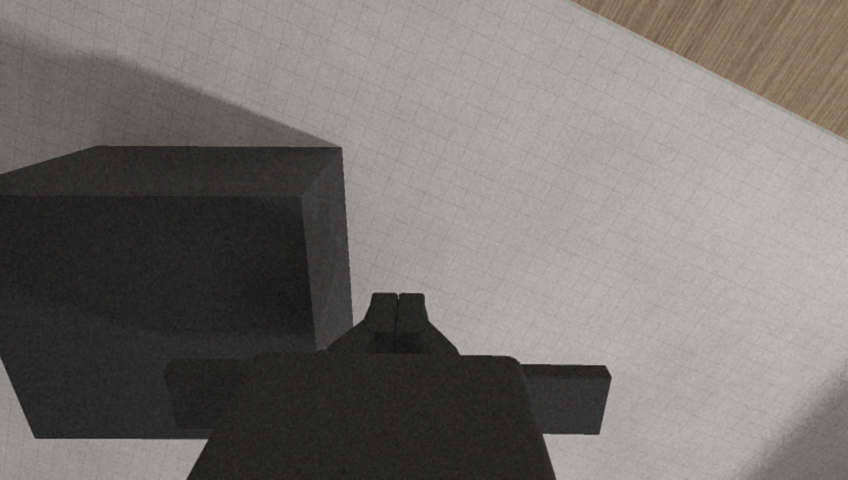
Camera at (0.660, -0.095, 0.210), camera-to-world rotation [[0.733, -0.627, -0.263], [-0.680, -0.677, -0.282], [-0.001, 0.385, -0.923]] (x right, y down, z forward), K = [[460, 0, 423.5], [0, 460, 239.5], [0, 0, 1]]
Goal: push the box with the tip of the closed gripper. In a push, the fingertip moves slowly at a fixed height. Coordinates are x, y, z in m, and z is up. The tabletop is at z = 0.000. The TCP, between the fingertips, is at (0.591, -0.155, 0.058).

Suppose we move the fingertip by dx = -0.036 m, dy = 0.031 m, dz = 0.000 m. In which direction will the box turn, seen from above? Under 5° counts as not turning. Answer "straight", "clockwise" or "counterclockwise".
straight

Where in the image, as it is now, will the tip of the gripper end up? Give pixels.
(273, 310)

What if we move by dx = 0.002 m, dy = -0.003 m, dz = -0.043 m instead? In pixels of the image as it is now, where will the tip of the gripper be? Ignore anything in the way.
(411, 260)

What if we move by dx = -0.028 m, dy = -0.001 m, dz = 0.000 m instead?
(349, 350)

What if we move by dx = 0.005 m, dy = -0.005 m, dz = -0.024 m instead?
(418, 277)

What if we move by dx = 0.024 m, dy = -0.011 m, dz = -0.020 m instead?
(461, 263)

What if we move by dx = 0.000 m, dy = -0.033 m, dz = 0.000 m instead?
(455, 358)

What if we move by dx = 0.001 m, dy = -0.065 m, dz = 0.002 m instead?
(509, 407)

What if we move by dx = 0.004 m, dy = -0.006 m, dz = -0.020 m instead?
(417, 286)

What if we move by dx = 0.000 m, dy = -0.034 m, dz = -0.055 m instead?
(450, 292)
